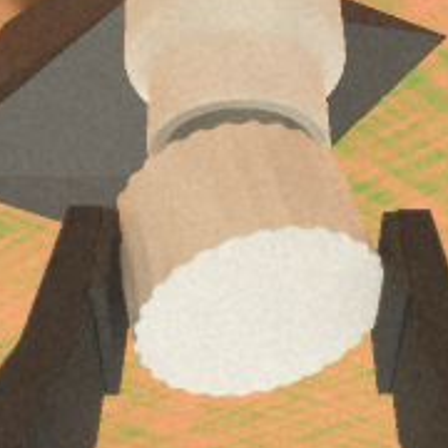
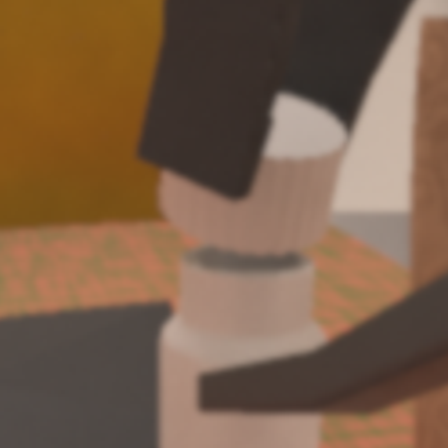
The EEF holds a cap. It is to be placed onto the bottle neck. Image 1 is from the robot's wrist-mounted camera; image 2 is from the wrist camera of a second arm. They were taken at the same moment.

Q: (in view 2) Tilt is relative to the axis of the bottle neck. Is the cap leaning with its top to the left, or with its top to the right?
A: Top to the right
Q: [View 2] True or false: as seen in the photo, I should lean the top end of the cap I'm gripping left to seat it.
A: True
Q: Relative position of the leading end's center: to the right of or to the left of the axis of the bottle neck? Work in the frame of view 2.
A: Left
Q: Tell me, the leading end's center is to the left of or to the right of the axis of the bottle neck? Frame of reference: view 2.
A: Left
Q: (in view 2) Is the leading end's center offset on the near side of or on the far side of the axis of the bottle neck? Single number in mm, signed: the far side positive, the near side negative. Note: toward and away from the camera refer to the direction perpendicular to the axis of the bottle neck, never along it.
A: 2.0
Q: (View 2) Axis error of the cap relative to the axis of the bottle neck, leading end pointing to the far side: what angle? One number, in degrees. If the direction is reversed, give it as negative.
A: 16
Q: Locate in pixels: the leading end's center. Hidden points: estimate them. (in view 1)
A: (231, 212)
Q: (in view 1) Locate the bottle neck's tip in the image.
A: (239, 153)
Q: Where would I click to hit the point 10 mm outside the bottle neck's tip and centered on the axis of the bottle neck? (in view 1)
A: (242, 215)
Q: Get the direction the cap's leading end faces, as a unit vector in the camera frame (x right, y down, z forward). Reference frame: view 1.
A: [-0.28, -0.69, 0.66]
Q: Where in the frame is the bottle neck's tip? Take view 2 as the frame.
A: (247, 257)
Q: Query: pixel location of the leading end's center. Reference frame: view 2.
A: (244, 210)
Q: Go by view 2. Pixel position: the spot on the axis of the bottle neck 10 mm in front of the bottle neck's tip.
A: (248, 204)
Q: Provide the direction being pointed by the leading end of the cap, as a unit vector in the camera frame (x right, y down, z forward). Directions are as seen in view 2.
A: [-0.07, 0.74, 0.67]
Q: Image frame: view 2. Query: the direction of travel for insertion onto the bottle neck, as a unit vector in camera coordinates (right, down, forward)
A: [0.01, 0.90, 0.43]
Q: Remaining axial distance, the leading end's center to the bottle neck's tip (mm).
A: 8.5 mm
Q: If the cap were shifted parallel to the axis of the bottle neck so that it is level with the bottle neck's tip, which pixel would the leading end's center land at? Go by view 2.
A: (243, 254)
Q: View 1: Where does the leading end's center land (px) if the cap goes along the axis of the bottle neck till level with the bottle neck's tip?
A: (229, 159)
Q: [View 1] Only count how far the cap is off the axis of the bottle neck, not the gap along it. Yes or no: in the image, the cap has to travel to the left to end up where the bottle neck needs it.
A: No
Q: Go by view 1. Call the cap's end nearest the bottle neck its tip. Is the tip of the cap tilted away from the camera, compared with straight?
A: Yes
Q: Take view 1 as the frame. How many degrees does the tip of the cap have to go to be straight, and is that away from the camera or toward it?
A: 13°, toward the camera
